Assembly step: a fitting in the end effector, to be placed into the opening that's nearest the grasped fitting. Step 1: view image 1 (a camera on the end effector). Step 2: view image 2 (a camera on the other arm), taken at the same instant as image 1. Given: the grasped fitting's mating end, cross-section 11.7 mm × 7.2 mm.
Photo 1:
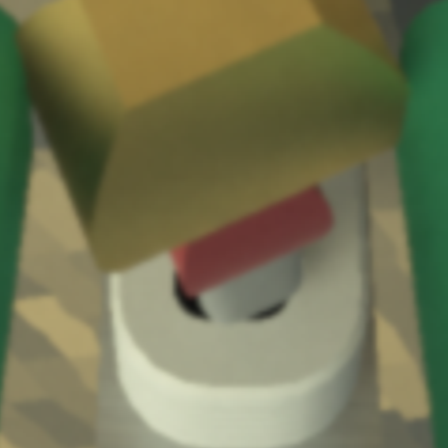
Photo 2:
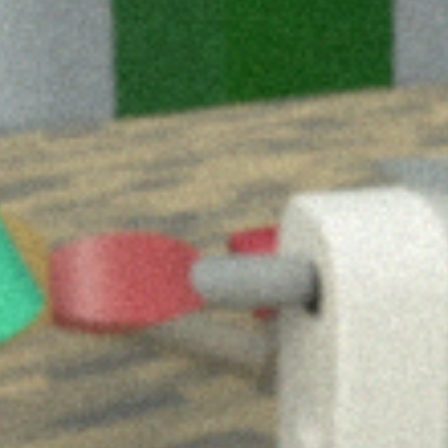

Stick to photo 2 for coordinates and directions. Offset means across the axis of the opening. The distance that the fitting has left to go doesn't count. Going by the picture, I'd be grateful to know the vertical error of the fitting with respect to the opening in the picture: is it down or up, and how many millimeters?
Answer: Up, 0.8 mm
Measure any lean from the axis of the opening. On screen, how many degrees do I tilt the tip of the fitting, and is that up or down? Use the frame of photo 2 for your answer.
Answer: 4.1°, up
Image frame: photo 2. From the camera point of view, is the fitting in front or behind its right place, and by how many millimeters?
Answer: Behind, 1.8 mm
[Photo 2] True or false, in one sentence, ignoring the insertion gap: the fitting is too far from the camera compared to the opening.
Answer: True, it is too far from the camera.
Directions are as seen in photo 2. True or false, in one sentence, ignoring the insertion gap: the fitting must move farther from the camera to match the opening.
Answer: False, it must not move farther from the camera.
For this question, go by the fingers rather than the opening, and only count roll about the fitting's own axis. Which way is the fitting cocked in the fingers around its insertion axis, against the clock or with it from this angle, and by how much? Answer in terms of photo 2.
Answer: Against the clock, 23.5°
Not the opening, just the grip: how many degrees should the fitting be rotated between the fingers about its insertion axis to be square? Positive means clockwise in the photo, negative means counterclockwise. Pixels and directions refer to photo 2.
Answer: 23.5°
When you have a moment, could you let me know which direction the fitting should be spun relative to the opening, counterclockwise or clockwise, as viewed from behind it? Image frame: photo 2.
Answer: Clockwise
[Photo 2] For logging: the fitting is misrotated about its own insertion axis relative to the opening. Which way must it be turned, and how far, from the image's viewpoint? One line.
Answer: clockwise 23.3 degrees
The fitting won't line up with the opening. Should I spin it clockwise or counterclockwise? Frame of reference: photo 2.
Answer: Spin it 23.3° clockwise.
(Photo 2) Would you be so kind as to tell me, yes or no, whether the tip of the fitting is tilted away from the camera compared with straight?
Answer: Yes
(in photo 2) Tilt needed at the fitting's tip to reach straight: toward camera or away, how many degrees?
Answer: Toward, 5.8°
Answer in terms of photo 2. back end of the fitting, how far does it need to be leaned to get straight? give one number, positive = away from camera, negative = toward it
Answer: +5.8°
